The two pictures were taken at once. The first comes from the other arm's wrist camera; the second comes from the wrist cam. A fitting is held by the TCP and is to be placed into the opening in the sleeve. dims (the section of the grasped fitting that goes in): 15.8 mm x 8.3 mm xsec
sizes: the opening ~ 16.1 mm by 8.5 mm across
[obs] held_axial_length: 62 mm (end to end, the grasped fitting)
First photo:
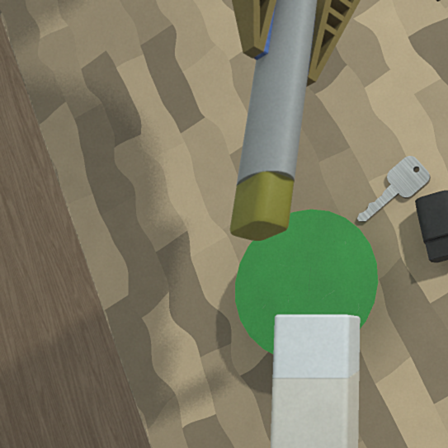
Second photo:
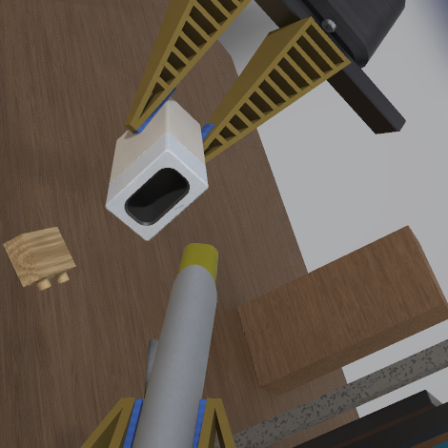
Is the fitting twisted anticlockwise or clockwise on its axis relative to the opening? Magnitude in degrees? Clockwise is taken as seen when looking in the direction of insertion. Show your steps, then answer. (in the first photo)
Across its tip, its midline runs from (241, 226) to (274, 235)
Matched to the opening, that would run from (240, 230) to (275, 232)
So it's rolled about 42° anticlockwise
Answer: 42 deg anticlockwise

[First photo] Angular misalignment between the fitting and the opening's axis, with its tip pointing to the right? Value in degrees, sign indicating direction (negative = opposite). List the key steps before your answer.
Tip at (258, 231)
50 mm back along its center line: (285, 40)
If it were straight, that would be at (266, 19)
The difference has a component of 18.5 px to the right
At about 4.29 px/mm, that's 18.5 / 4.29 = 4.3 mm
Its tail end leans asin(4.3 / 50) = 5° that way, so its tip points to the left
Answer: -5

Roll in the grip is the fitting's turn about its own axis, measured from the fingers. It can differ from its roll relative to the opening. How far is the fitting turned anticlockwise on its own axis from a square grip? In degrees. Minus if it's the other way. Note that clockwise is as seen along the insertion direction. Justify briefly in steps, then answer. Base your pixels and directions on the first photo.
Across its tip, its midline runs from (241, 226) to (274, 235)
Square in the fingers, that would run from (242, 226) to (272, 236)
So it's rolled about 7° clockwise
Answer: -7

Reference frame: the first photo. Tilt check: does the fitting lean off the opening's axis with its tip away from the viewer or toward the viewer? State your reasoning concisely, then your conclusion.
Tip at (258, 231)
50 mm back along its center line: (285, 40)
If it were straight, that would be at (266, 19)
The difference has a component of 15.8 px away from the viewer
At about 1.93 px/mm, that's 15.8 / 1.93 = 8.2 mm
Its tail end leans asin(8.2 / 50) = 9° that way, so its tip points toward the viewer
Answer: toward

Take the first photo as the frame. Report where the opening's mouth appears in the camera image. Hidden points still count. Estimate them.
(320, 315)

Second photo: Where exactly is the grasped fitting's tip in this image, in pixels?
(199, 269)

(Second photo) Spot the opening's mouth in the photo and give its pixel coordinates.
(157, 197)

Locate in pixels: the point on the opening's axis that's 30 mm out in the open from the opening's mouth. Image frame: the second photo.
(155, 257)

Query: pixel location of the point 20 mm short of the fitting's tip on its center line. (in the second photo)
(188, 325)

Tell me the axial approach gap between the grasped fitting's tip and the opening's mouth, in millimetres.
18.6

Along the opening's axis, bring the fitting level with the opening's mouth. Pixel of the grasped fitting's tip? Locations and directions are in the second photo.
(196, 232)

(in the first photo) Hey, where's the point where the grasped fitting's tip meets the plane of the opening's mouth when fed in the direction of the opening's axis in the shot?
(254, 315)

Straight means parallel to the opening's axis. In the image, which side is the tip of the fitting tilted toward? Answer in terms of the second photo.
Right

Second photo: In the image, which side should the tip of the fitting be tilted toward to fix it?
Left
